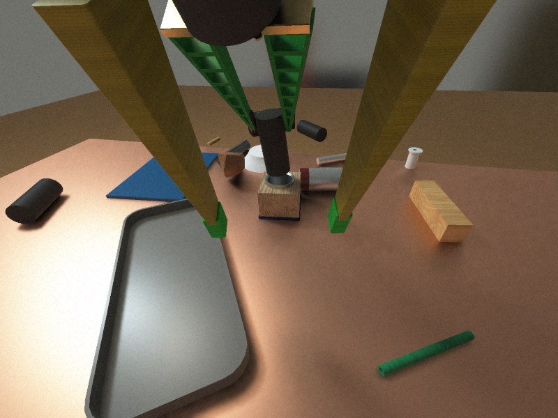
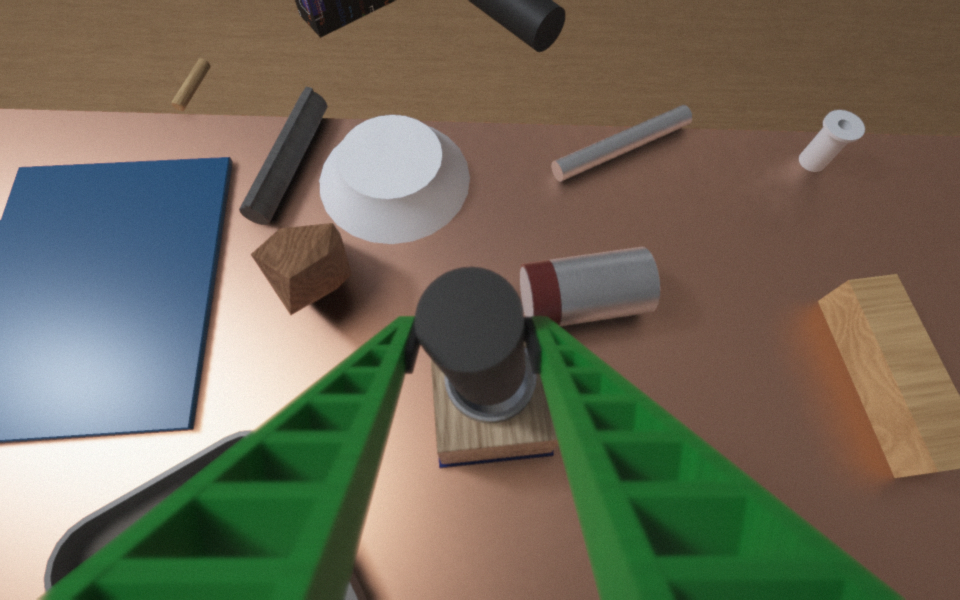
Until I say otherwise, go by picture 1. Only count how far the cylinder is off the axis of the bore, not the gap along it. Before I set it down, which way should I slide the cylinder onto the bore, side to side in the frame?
Right

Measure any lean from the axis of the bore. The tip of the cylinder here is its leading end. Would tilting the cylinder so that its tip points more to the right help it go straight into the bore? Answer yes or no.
no

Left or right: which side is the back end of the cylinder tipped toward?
Left

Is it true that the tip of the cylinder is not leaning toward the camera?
Yes

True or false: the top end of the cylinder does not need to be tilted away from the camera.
False

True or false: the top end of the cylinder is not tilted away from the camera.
True
